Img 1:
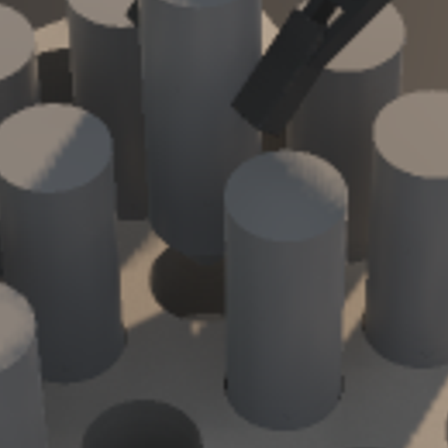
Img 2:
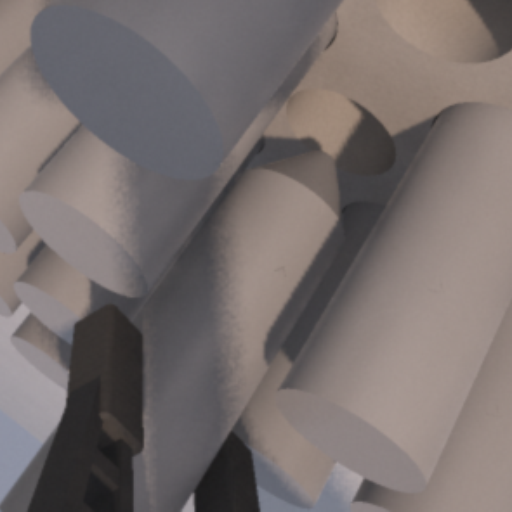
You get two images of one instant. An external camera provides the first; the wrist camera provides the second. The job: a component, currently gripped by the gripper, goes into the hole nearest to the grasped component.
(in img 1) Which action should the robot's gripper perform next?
It's lined up and straight, so slide it straight in.
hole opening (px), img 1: [206, 278]
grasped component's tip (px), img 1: [206, 257]
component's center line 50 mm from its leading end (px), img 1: [202, 88]
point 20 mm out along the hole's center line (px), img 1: [204, 214]
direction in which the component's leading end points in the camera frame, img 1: [-0.02, 0.64, 0.77]
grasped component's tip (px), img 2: [324, 158]
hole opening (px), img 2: [339, 133]
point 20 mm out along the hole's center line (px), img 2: [290, 207]
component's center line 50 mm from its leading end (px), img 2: [181, 372]
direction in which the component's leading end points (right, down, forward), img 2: [0.54, -0.68, 0.50]
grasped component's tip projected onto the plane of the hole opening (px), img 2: [340, 134]
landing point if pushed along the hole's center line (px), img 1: [207, 279]
